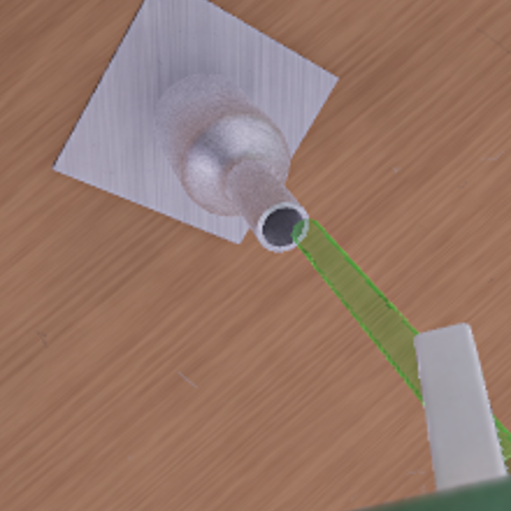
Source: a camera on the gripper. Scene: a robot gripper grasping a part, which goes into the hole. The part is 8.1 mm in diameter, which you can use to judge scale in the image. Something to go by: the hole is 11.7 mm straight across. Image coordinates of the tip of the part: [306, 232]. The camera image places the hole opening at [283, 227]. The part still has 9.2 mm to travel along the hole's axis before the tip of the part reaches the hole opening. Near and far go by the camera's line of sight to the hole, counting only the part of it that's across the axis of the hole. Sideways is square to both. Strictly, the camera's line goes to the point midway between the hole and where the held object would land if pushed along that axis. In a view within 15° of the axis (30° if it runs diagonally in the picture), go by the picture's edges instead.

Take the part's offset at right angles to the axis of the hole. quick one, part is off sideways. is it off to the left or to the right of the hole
to the right
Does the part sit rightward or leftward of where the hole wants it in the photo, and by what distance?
Rightward, 3.9 mm
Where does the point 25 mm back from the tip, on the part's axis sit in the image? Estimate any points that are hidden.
[340, 272]
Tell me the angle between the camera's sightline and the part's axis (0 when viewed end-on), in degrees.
29
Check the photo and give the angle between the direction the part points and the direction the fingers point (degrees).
22
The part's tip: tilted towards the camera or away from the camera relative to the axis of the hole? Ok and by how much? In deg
5 deg away
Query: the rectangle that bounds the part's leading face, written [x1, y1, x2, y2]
[291, 218, 321, 247]
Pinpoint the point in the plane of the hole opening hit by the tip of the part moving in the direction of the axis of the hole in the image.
[294, 218]
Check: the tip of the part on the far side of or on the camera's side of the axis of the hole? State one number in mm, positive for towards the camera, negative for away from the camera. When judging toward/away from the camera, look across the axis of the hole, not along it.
0.1
